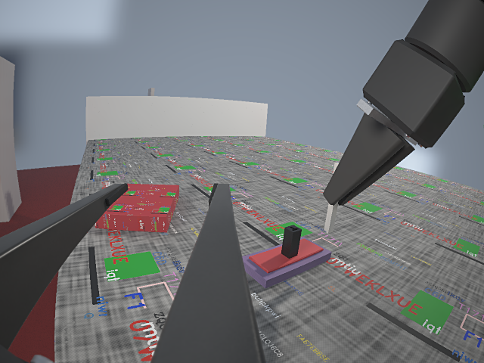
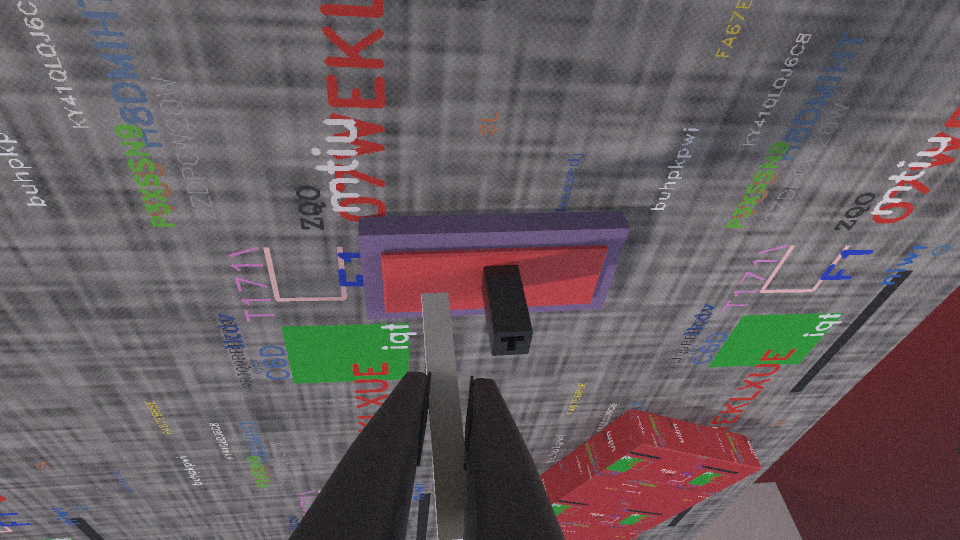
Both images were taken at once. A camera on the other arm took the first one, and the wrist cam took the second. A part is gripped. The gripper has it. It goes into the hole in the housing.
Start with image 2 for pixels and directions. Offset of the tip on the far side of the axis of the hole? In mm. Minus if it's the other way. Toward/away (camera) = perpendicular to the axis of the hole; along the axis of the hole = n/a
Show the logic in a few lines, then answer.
Image 2: tip at (434, 301), hole at (511, 343)
Image 1: tip at (327, 231), hole at (293, 228)
Let g be the gap along the axis, d the offset away from image 2's camera, and s the offset to the right in image 2
s ≈ -20.6 mm
In image 2 it looks -15.1 mm out along the axis: 0.82 g + 0.57 d + 0.04 s = -15.1
In image 1 it looks 32.4 mm across the axis (right is positive): -0.83 d - 0.55 s = 32.4
Solving: g = 0.2 mm, d = -25.4 mm
So: -25.4
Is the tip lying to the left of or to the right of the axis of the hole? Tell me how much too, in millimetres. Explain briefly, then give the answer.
Tip at (434, 301), hole at (511, 343)
Gap along the axis ≈ 0.2 mm
Pushed straight in, it lands at (434, 300)
Its miss has a component of 70.7 px to the left
Scale that way ≈ 3.43 px/mm
Offset = 70.7 / 3.43 = 20.6 mm
So: 20.6 mm left
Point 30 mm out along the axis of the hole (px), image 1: (297, 197)
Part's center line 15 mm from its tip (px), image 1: (330, 216)
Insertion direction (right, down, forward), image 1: [-0.06, 0.96, 0.26]
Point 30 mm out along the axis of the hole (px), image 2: (528, 432)
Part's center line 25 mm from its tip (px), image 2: (441, 378)
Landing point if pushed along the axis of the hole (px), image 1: (327, 231)
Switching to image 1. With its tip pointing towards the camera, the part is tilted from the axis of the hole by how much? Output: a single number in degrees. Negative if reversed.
0
